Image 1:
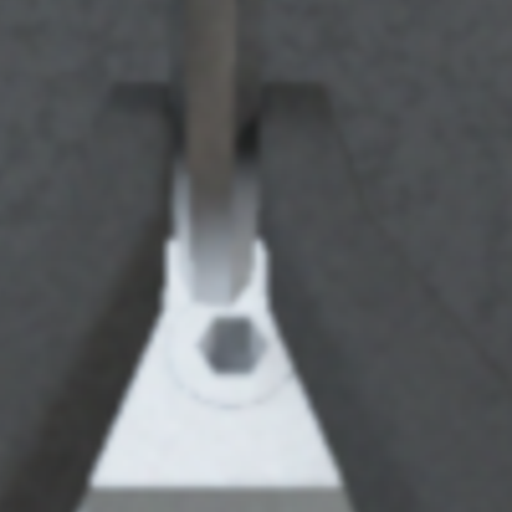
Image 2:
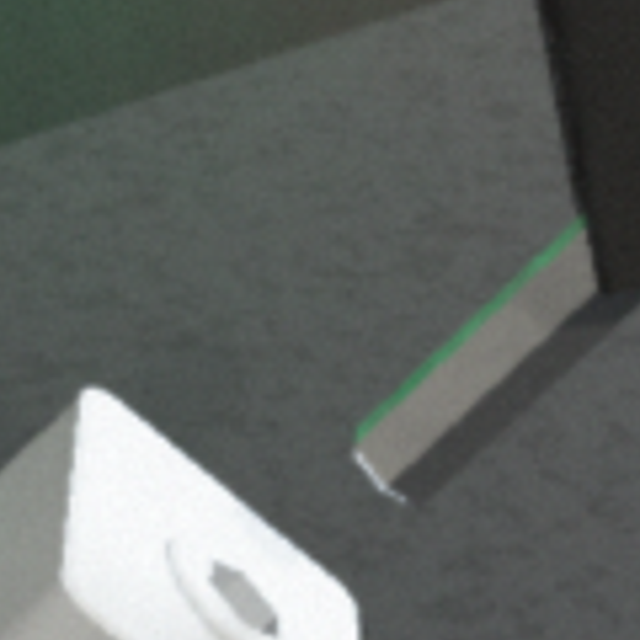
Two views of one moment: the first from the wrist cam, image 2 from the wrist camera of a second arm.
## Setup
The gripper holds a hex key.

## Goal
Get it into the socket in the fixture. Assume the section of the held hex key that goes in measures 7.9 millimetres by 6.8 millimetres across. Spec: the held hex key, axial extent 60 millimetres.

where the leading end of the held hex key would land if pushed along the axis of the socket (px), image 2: [253, 594]
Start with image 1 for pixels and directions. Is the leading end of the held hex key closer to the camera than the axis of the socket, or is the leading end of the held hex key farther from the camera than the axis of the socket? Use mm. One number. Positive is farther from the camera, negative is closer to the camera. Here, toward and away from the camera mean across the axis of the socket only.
0.9
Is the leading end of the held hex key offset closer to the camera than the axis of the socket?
no
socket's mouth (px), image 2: [244, 598]
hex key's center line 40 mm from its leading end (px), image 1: [215, 56]
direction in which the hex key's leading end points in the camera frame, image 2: [-0.70, 0.66, 0.28]
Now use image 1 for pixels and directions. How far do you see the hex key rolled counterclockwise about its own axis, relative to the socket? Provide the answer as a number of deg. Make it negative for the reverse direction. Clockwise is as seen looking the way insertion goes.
-8
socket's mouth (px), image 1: [232, 345]
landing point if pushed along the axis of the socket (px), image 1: [215, 337]
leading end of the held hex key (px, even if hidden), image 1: [215, 279]
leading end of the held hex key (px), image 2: [383, 472]
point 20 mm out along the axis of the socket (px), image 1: [234, 260]
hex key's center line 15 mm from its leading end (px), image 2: [527, 337]
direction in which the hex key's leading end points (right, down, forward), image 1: [0.02, 0.52, 0.85]
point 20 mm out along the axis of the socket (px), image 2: [432, 422]
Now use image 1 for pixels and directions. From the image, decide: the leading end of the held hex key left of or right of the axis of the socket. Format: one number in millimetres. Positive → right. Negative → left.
-1.8
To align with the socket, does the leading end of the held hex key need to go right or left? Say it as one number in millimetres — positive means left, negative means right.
-1.8
